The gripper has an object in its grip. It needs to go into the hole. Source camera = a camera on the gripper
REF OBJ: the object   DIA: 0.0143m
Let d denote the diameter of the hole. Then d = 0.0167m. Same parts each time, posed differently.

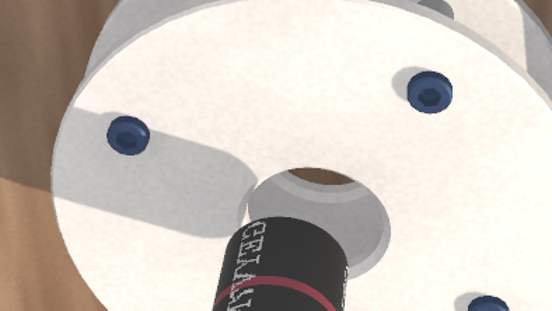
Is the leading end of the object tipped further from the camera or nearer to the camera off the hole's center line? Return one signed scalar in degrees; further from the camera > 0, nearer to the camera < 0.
0
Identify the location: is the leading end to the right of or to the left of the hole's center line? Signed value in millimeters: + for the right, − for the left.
-2.5

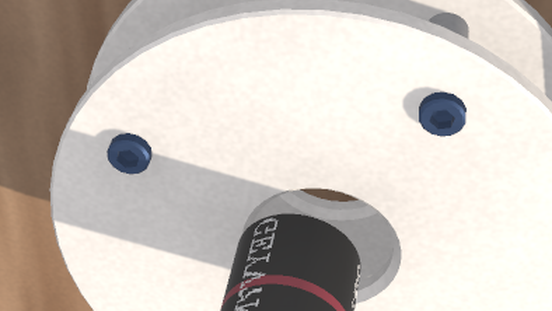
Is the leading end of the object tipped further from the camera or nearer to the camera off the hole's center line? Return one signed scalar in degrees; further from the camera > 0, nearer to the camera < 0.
-1
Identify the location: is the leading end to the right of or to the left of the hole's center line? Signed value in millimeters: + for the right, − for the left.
-2.3

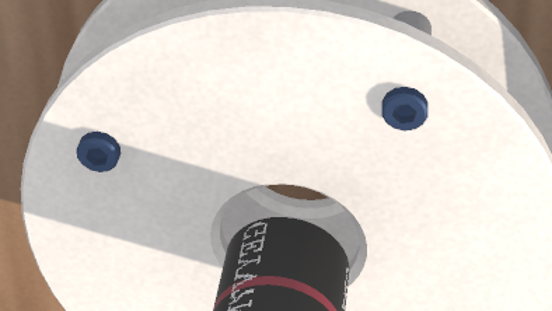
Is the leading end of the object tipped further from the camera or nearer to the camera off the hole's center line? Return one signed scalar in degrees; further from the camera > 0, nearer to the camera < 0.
0
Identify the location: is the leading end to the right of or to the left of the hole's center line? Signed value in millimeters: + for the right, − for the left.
+0.3

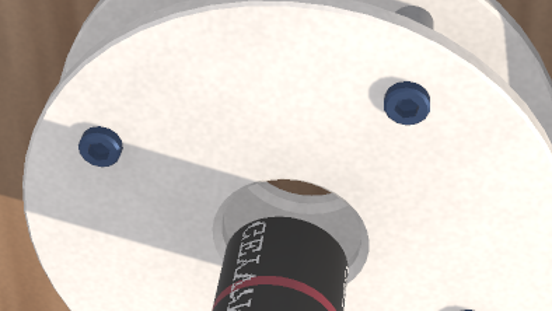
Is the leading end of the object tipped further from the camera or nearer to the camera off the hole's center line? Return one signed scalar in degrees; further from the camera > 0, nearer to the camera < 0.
0
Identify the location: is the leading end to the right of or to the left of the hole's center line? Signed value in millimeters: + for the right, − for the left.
0.0

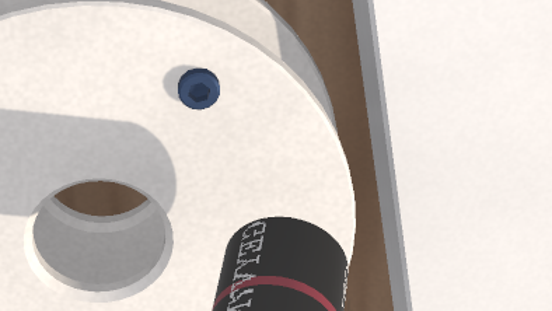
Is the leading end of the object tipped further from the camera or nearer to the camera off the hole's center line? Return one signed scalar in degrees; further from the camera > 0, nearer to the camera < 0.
-7
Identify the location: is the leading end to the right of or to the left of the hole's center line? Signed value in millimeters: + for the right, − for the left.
+22.2

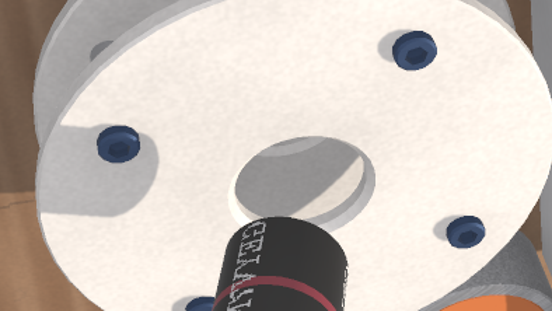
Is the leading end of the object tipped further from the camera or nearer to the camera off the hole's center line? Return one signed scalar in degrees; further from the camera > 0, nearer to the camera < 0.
+9
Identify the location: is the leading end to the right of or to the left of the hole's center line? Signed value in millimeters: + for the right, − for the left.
-3.7

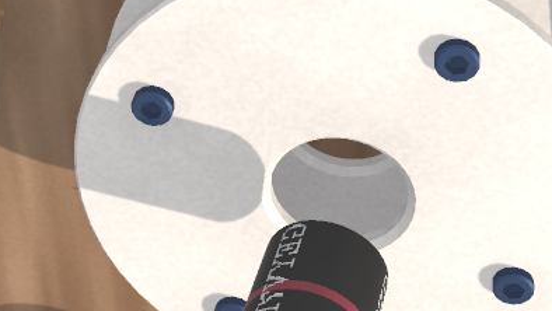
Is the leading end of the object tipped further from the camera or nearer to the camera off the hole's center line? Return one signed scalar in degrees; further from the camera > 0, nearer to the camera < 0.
-2
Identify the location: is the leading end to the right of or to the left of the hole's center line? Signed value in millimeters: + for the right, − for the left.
-0.2

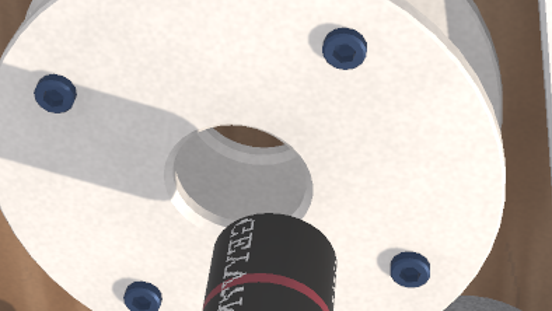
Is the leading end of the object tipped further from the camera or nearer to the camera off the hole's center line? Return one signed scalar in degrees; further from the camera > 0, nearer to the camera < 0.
0
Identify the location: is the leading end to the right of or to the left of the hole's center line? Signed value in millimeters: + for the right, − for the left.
+6.0
